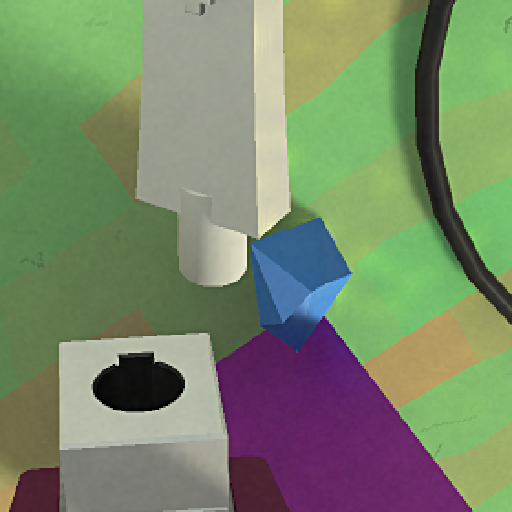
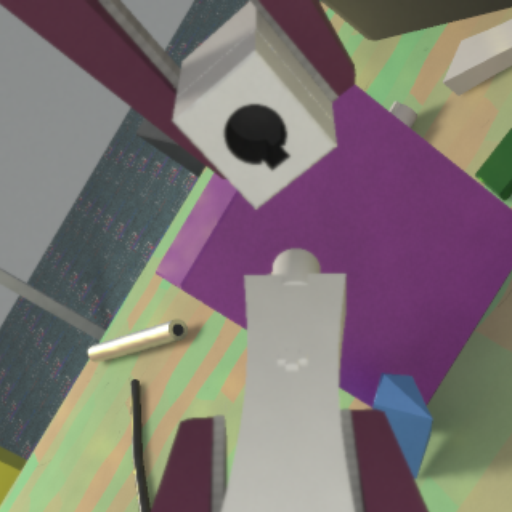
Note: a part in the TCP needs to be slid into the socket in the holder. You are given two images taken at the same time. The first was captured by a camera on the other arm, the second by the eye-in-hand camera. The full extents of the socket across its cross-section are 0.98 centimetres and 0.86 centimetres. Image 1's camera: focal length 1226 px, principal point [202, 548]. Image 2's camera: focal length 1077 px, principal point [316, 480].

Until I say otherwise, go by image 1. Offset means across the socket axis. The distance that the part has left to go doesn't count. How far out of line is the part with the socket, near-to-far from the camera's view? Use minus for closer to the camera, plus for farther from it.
+20.9 mm

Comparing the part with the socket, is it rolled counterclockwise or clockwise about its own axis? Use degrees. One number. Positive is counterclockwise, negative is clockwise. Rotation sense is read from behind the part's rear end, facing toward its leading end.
-38.0

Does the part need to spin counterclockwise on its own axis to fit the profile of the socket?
yes

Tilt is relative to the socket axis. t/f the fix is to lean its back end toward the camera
false

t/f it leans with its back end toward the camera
true
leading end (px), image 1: [212, 268]
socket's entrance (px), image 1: [138, 385]
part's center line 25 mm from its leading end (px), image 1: [212, 43]
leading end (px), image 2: [296, 268]
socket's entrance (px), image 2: [255, 134]
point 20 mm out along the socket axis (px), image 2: [254, 198]
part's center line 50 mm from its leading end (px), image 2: [290, 465]
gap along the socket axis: 0.8 mm
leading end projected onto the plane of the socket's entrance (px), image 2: [296, 266]
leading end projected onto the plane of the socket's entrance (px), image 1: [212, 274]
